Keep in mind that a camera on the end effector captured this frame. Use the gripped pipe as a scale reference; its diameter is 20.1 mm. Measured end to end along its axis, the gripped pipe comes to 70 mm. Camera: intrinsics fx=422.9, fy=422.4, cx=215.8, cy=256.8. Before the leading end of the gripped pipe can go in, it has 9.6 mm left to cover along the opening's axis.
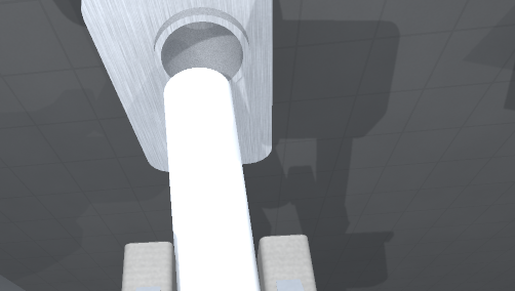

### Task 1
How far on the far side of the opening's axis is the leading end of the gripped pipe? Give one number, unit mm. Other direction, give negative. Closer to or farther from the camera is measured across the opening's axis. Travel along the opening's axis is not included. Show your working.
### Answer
Tip at (197, 94), opening at (202, 58)
Gap along the axis ≈ 9.6 mm
Pushed straight in, it lands at (196, 70)
Its miss has a component of 11.7 px away from the camera
Scale that way ≈ 2.67 px/mm
Offset = 11.7 / 2.67 = 4.4 mm
Final answer: 4.4
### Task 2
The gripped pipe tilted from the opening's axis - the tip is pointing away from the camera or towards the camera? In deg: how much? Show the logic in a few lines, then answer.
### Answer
If it were straight, the gripped pipe would be seen about 46° from end-on
It's seen about 47° from end-on
Its tail end leans 47 - 46 = 1° away from the camera, so its tip points towards the camera
Final answer: 1 degree towards
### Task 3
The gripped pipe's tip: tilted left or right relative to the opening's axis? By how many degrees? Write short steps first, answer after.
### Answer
Tip at (197, 94)
50 mm back along its center line: (214, 247)
If it were straight, that would be at (203, 246)
The difference has a component of 10.6 px right
At about 3.95 px/mm, that's 10.6 / 3.95 = 2.7 mm
Its tail end leans asin(2.7 / 50) = 3° that way, so its tip points left
Final answer: 3 degrees left
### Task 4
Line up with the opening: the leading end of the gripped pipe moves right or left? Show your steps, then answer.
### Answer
Tip at (197, 94), opening at (202, 58)
Gap along the axis ≈ 9.6 mm
Pushed straight in, it lands at (196, 70)
Its miss has a component of 6.1 px left
Scale that way ≈ 3.31 px/mm
Offset = 6.1 / 3.31 = 1.8 mm
Final answer: Right
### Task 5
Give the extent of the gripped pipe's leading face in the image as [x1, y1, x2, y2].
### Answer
[163, 67, 230, 117]
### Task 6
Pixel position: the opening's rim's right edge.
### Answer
(243, 57)
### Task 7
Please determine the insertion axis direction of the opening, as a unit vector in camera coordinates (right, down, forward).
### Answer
[-0.05, -0.92, 0.39]
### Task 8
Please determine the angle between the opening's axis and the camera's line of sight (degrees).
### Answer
42
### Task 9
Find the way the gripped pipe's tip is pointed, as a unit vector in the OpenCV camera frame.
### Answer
[-0.10, -0.92, 0.38]
